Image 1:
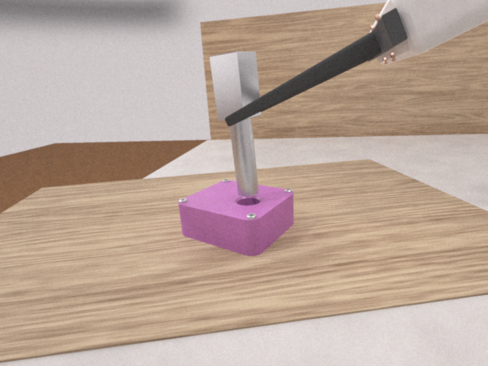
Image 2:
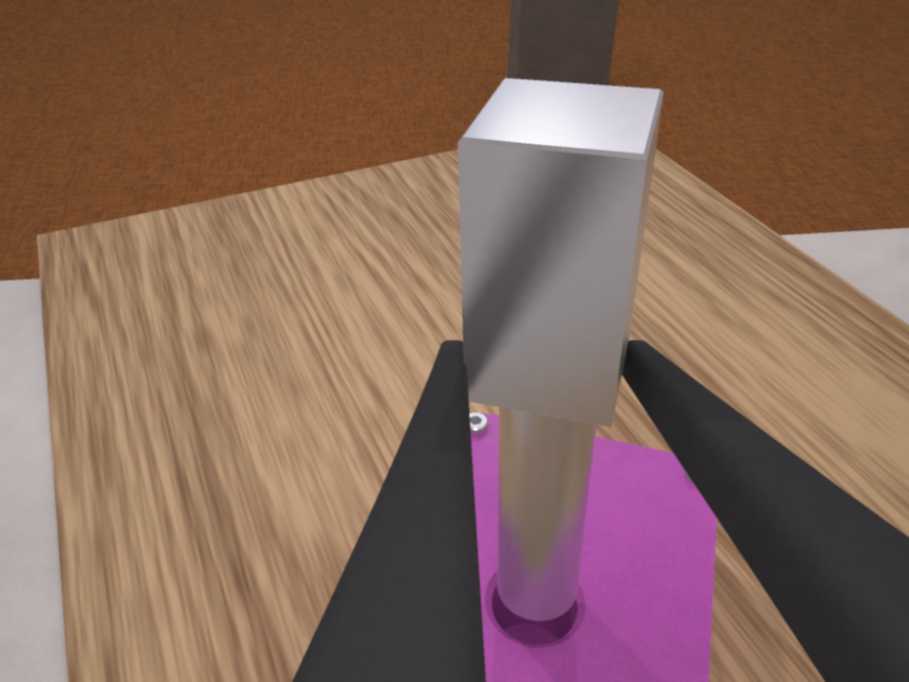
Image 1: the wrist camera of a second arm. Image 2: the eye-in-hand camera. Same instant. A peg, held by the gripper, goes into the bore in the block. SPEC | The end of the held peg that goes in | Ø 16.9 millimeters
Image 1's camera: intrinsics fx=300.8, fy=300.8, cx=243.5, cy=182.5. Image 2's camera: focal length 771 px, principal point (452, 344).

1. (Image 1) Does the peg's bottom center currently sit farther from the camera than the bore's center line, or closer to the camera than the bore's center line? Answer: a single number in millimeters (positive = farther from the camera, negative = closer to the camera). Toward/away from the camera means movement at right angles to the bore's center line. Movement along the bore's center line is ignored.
0

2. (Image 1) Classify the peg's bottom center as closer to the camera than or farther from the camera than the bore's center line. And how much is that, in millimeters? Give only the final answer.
0 mm

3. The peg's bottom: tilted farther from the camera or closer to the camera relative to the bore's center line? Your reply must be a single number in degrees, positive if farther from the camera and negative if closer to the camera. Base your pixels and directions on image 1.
1

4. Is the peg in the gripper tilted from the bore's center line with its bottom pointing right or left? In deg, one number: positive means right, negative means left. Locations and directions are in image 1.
3

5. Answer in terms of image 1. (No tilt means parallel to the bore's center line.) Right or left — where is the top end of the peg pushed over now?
It is pushed over to the left.

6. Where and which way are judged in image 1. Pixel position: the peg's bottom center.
(248, 192)

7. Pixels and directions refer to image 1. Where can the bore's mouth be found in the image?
(248, 200)

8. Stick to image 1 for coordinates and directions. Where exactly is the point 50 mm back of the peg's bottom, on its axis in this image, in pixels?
(241, 130)

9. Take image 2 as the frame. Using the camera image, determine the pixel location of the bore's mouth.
(534, 600)

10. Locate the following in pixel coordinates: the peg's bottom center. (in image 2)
(537, 585)

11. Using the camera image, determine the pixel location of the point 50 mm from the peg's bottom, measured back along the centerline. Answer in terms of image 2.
(548, 410)

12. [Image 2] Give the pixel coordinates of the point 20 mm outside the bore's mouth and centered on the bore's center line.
(541, 545)

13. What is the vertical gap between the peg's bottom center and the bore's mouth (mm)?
7 mm

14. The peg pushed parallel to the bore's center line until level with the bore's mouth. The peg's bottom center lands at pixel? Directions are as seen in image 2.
(534, 602)

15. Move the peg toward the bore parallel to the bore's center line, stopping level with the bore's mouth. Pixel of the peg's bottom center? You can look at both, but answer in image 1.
(248, 200)
